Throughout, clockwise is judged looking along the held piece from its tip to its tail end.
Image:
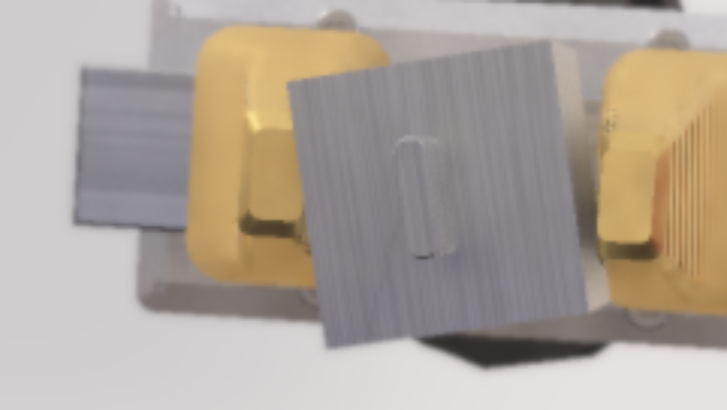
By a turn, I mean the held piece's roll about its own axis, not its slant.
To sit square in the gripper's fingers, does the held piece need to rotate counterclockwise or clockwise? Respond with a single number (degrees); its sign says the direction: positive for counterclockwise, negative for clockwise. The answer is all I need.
-12

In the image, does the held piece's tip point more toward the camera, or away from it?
toward

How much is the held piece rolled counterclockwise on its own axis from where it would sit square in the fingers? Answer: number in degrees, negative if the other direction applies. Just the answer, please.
12
